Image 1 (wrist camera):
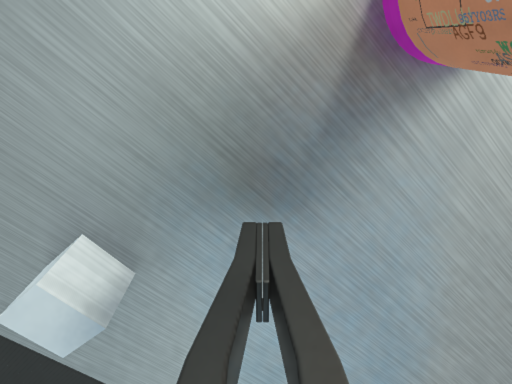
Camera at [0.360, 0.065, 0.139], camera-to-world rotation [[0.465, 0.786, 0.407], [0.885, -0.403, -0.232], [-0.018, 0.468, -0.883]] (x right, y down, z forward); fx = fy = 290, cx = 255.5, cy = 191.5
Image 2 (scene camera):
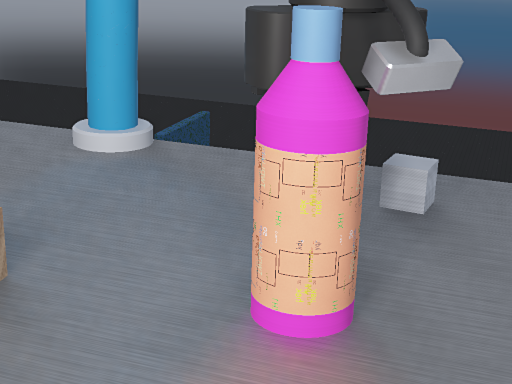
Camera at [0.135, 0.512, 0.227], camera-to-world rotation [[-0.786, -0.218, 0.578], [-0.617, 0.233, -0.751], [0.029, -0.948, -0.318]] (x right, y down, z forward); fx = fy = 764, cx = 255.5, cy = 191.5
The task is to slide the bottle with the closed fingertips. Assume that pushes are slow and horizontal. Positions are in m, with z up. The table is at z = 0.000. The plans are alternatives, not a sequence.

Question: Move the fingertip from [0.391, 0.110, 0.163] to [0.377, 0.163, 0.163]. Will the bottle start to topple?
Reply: Yes

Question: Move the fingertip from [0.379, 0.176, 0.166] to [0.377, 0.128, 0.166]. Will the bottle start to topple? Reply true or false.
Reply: true
